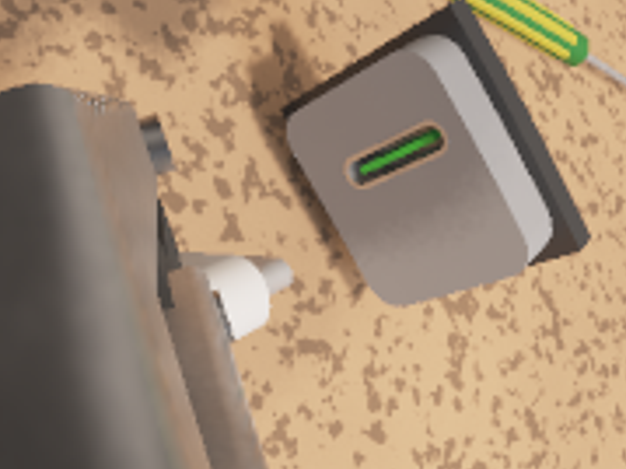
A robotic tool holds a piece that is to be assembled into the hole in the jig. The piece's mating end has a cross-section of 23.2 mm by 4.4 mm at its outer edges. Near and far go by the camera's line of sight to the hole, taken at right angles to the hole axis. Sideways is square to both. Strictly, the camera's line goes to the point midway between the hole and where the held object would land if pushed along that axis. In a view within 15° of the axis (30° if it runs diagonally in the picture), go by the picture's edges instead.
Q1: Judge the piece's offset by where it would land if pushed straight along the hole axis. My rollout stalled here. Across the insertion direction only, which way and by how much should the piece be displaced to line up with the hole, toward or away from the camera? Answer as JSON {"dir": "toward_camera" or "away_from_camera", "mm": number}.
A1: {"dir": "toward_camera", "mm": 1.3}

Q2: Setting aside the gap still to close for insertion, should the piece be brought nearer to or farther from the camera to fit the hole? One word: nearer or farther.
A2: nearer

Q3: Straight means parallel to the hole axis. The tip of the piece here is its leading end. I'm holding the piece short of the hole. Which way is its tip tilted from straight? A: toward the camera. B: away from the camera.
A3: B

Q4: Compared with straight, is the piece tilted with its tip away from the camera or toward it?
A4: It's tilted with its tip away from the camera.

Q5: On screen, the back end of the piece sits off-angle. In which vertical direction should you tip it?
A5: Down

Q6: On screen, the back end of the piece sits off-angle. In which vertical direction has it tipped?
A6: Up

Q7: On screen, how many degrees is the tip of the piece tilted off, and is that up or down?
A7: 6.4°, down

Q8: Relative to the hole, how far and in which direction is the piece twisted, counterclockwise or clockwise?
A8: It's twisted 19.1° clockwise.

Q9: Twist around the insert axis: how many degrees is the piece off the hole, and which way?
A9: 19.1°, clockwise
